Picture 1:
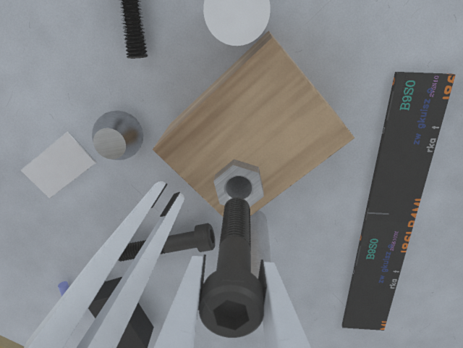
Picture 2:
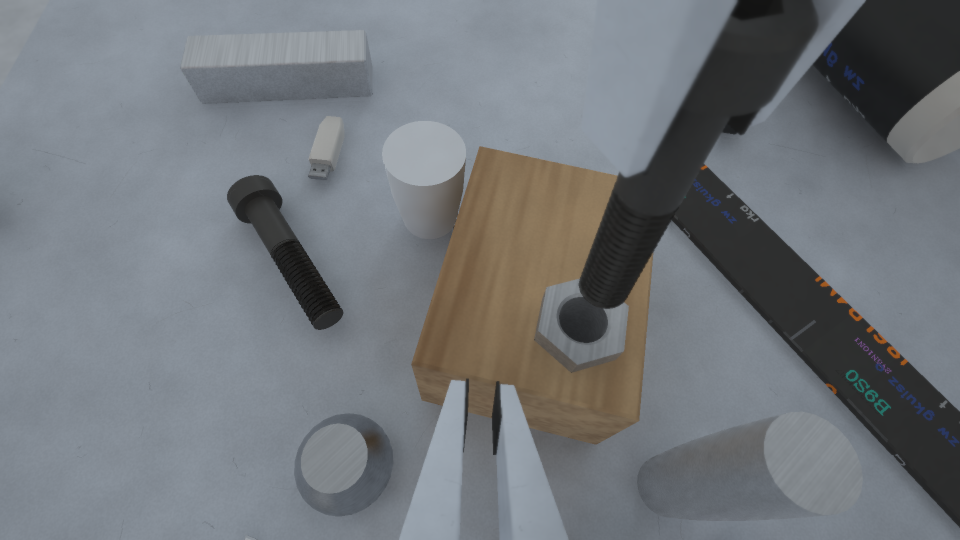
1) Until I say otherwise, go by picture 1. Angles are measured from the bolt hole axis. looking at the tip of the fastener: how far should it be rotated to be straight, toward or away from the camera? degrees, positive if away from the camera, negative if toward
-4°
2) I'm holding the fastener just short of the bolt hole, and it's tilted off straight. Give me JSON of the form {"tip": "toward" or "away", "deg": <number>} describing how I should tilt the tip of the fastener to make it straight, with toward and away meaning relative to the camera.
{"tip": "toward", "deg": 4}
